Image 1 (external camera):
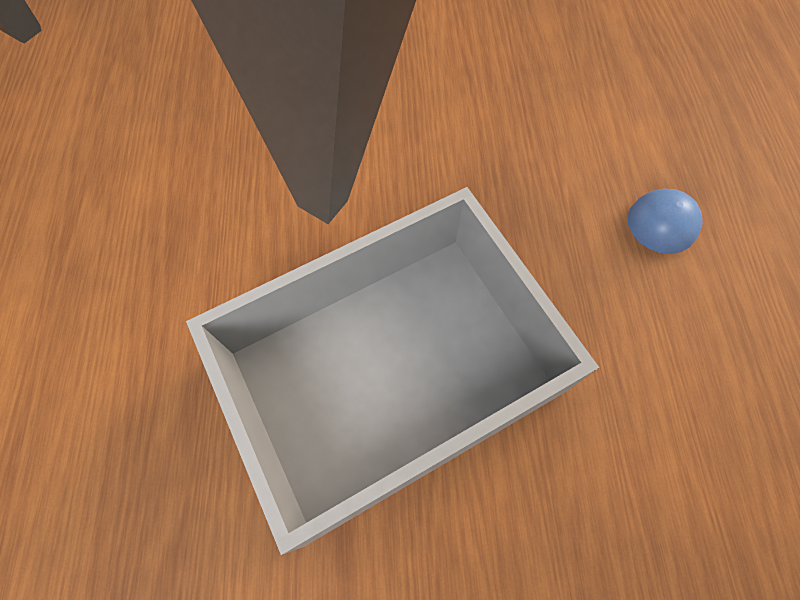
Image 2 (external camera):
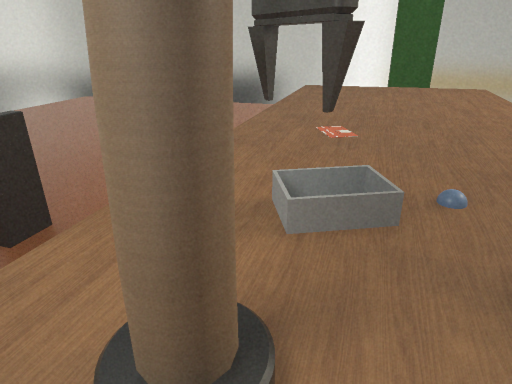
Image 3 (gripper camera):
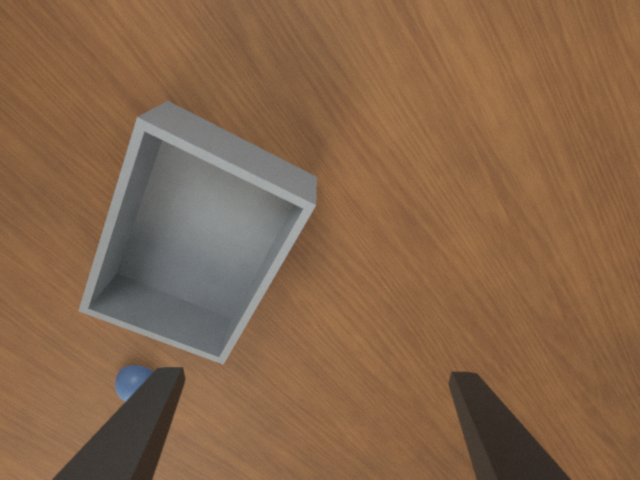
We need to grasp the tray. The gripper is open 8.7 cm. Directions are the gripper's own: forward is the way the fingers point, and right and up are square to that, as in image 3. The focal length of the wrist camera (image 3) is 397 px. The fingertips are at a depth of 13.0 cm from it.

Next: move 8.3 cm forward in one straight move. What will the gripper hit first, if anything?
Nothing
